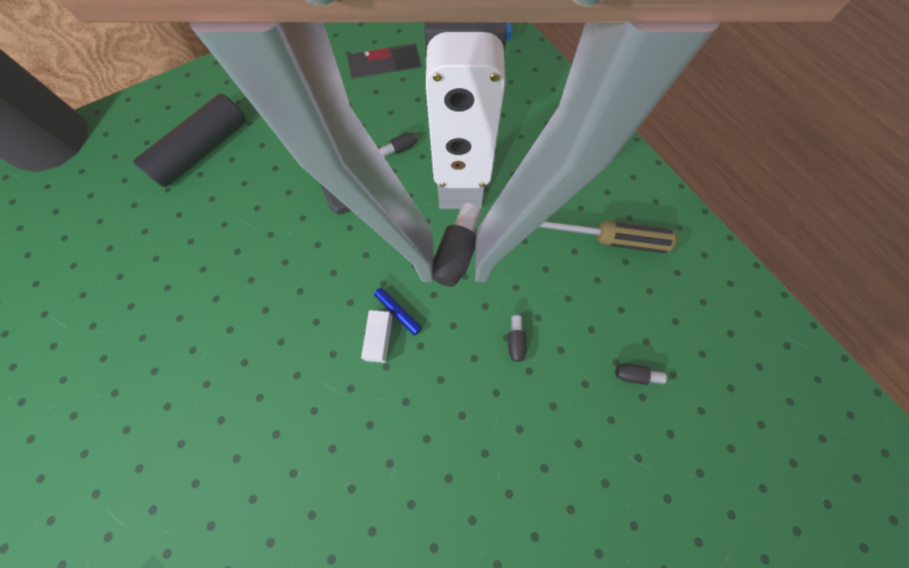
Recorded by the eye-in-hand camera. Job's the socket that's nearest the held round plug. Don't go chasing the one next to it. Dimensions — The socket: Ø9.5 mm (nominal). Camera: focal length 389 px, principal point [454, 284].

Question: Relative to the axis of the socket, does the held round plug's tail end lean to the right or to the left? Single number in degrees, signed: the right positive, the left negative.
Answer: -19

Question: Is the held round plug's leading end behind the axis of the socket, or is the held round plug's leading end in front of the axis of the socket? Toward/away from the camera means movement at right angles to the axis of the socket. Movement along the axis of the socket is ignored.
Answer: In front

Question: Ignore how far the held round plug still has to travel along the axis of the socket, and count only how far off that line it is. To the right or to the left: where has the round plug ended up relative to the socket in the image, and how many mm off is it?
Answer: To the right, 5.5 mm

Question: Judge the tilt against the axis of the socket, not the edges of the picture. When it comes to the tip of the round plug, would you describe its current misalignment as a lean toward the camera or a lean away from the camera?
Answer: Away

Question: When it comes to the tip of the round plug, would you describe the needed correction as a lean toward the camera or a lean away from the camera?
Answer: Toward

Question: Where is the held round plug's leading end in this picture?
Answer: [472, 207]

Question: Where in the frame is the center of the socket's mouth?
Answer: [459, 100]

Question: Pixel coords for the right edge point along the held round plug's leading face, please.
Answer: [479, 208]

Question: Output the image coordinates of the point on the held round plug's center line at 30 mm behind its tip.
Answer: [449, 268]

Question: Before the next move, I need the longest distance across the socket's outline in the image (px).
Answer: 20 px

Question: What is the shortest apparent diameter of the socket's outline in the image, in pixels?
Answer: 15 px

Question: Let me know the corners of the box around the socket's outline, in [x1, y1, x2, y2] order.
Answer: [449, 92, 469, 107]

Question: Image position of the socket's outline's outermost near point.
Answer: [459, 92]

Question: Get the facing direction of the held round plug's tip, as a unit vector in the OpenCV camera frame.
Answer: [0.33, -0.89, 0.33]

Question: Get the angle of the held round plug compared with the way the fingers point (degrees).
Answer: 89°

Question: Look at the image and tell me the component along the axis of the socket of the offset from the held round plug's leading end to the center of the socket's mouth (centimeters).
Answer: 5.98 cm

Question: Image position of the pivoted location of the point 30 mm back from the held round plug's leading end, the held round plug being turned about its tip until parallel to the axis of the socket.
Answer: [473, 272]

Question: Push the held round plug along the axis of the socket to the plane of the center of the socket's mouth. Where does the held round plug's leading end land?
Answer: [470, 97]
